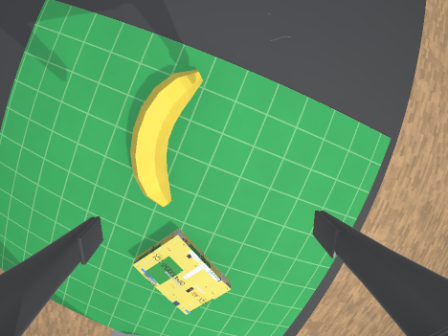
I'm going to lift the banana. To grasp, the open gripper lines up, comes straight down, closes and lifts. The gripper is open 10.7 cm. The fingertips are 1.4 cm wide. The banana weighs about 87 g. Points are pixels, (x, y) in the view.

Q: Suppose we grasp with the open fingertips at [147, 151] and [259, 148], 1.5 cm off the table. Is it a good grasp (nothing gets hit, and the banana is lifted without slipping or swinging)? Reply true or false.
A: false
